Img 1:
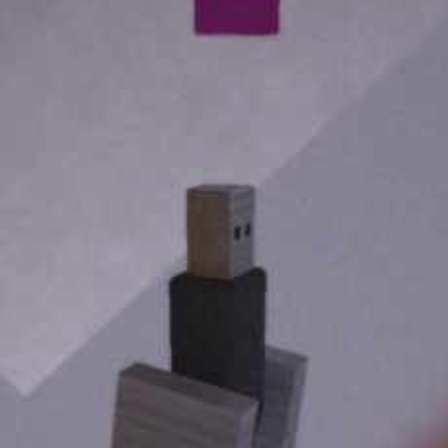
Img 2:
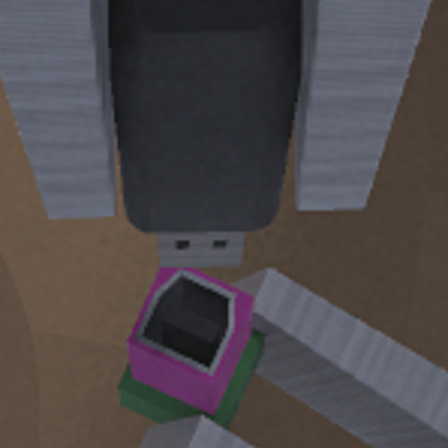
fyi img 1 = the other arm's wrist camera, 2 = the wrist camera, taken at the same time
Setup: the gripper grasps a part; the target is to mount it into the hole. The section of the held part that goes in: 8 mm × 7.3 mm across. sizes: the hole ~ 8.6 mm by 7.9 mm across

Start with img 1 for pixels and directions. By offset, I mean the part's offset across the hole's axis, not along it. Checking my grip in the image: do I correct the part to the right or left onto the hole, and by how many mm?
Right, 2.2 mm
